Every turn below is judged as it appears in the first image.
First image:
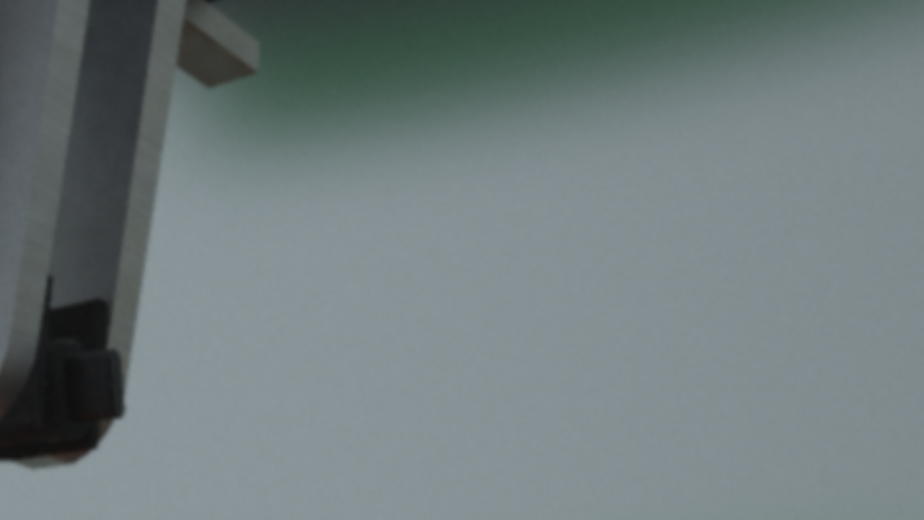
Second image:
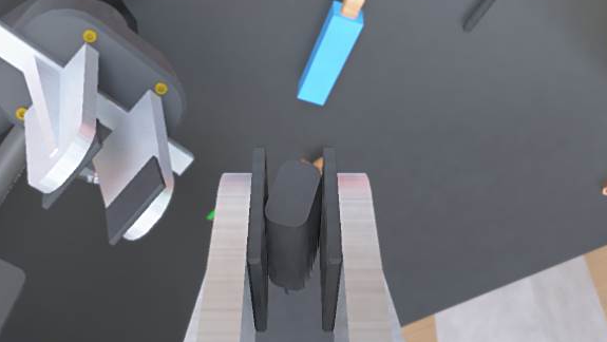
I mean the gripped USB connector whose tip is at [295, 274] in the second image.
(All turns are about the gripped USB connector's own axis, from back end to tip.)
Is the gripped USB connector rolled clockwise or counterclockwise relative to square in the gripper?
Counterclockwise
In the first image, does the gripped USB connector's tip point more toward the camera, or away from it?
Toward
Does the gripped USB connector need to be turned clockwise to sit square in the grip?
Yes
